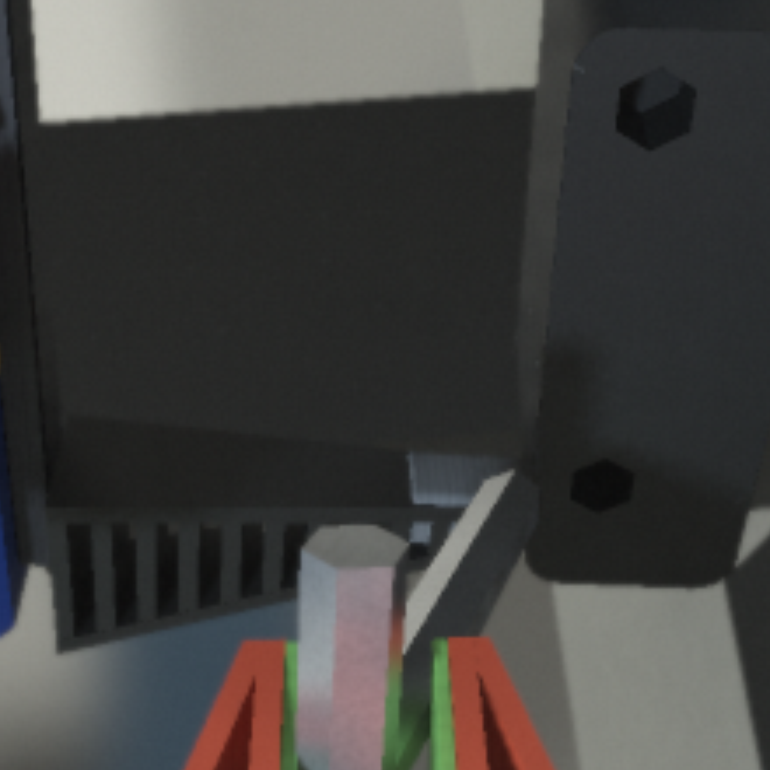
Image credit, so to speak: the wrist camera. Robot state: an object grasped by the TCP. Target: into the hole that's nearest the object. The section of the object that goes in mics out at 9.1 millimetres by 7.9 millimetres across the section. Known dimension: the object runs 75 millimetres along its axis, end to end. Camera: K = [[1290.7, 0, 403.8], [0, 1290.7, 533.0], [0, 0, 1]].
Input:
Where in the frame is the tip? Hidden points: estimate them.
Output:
[512, 498]

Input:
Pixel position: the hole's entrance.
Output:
[602, 486]

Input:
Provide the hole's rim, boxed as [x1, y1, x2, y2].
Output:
[570, 459, 634, 511]

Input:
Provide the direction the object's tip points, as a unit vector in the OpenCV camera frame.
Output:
[0.29, -0.40, 0.87]

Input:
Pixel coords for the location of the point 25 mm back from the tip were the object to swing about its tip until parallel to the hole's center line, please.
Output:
[516, 627]

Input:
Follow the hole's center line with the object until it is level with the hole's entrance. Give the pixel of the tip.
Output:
[512, 491]

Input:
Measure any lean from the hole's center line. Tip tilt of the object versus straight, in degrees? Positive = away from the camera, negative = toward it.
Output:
+18°

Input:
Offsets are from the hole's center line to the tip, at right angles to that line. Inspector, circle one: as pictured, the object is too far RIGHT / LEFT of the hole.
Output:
Left

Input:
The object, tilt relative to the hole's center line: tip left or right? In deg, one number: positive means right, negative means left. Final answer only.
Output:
+12

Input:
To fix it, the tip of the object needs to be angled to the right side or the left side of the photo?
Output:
It needs to be angled to the left side.

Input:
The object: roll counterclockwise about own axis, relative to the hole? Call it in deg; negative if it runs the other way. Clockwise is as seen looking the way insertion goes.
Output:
0
